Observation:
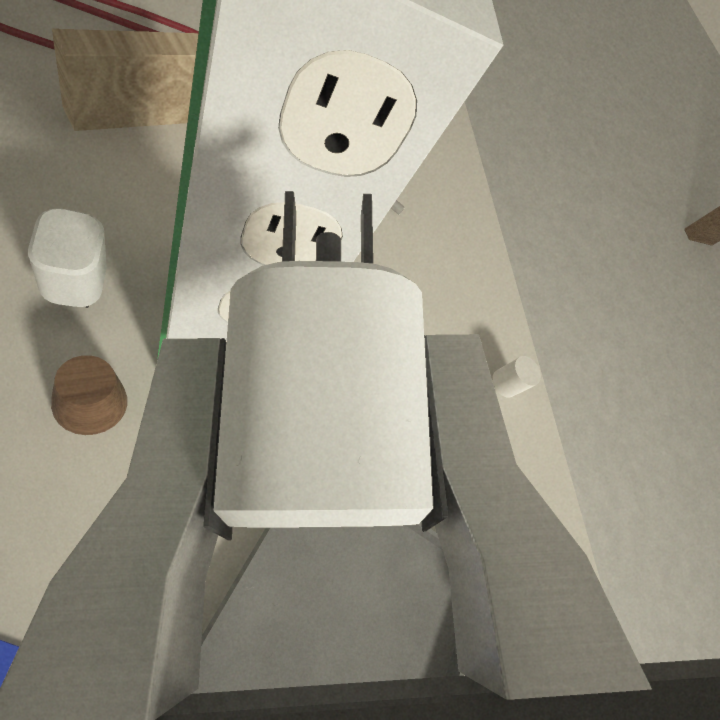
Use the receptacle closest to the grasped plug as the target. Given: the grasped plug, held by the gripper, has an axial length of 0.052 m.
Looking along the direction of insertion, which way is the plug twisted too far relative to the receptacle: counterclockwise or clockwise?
counterclockwise
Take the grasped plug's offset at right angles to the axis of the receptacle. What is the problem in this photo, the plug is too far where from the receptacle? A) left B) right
A
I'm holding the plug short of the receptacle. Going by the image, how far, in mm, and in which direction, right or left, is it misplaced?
4 mm, left
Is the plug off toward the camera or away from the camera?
toward the camera
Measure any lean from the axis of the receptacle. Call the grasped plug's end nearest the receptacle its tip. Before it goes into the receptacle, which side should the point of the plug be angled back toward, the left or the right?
It should be angled back toward the left.
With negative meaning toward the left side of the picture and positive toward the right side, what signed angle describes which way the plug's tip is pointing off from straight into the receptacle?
+2°
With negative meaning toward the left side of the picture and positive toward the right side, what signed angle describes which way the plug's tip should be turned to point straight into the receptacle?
-2°
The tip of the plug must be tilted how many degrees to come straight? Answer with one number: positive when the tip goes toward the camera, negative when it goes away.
-7°
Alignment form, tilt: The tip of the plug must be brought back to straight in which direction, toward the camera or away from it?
The tip must be brought back 7° away from the camera.
